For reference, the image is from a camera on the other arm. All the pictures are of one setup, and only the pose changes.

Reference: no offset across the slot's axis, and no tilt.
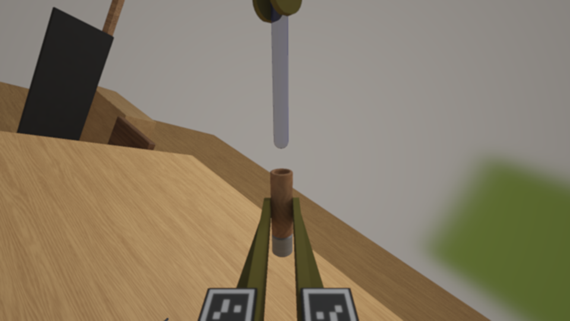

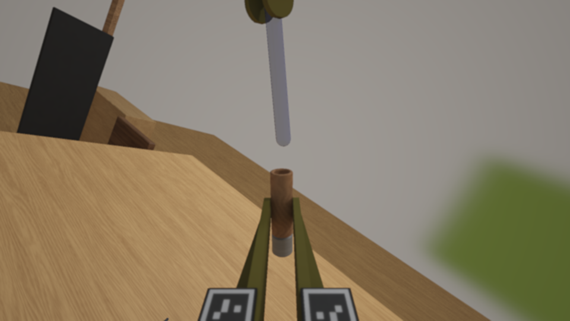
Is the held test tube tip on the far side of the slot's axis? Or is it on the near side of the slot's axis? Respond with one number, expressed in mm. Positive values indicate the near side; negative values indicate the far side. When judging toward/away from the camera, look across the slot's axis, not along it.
0
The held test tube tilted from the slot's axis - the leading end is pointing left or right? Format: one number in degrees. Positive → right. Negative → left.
4
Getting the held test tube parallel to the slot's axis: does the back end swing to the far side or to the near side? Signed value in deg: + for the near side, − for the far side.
5
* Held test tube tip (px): (283, 146)
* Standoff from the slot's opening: 15 mm

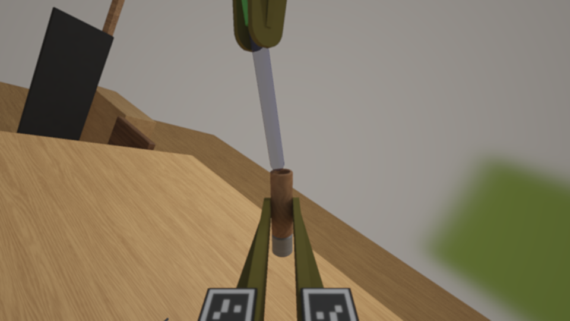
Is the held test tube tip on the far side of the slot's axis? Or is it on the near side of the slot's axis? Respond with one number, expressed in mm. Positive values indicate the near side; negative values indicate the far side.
-1
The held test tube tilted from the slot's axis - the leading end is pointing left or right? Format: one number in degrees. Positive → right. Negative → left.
7
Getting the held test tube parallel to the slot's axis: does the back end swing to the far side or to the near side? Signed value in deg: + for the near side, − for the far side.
-4
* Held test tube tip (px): (278, 170)
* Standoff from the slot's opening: 0 mm

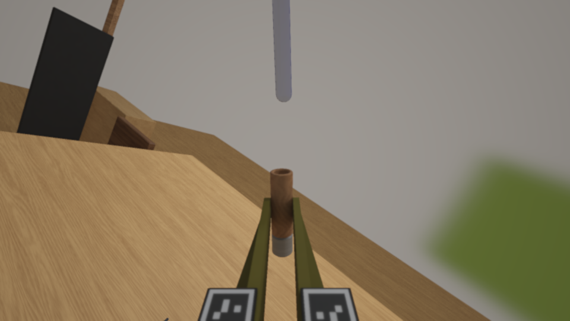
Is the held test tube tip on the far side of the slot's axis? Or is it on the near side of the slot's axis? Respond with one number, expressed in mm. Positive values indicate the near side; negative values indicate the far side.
3
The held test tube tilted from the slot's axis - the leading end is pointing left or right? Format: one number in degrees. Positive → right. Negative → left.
1
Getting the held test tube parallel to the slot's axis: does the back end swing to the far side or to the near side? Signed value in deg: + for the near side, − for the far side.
2
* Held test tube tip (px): (284, 102)
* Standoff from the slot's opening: 40 mm

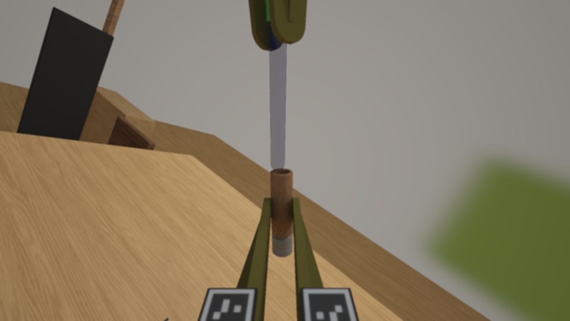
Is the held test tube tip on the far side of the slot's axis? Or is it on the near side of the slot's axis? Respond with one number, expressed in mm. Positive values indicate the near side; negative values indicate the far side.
-3
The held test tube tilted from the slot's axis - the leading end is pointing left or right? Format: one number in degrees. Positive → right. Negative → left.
-1
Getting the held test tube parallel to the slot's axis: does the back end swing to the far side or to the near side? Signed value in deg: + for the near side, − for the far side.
-8
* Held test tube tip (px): (277, 169)
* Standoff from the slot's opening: 0 mm

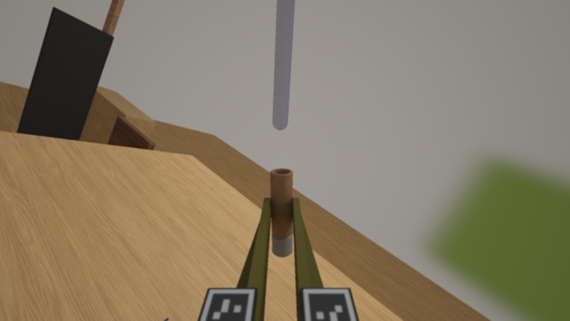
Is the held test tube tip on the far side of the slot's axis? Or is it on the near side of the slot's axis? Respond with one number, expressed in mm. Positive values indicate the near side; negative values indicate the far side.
1
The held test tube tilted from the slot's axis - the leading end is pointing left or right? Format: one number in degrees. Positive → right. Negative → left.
-3
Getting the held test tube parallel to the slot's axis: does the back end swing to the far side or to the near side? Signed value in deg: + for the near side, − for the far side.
-2
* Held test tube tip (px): (279, 129)
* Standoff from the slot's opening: 25 mm

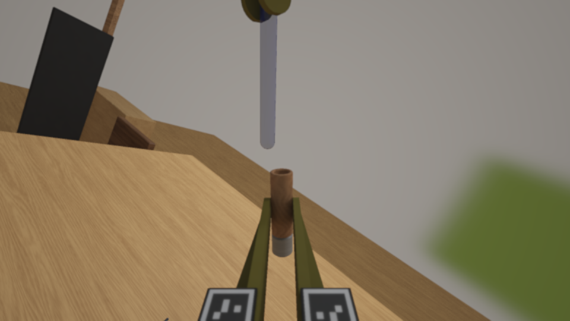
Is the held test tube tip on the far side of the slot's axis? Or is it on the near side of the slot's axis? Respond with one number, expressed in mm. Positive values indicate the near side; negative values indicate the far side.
-1
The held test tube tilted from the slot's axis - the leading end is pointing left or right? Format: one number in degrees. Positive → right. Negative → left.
-2
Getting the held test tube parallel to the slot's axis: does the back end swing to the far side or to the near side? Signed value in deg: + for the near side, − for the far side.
-1
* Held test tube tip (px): (267, 148)
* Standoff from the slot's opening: 14 mm

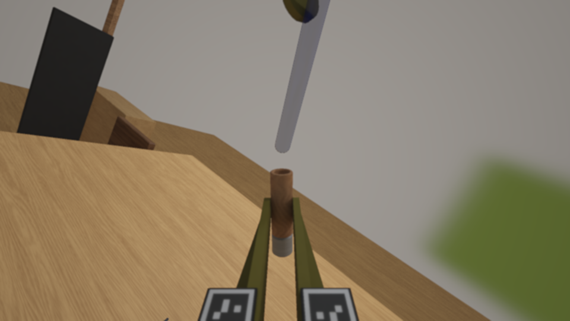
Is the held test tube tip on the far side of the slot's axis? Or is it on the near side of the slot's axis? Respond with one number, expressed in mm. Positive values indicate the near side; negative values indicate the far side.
5
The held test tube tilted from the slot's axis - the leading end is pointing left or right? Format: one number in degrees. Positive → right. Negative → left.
-13
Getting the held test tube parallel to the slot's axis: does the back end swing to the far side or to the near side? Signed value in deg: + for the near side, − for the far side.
-19
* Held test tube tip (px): (281, 151)
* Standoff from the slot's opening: 13 mm
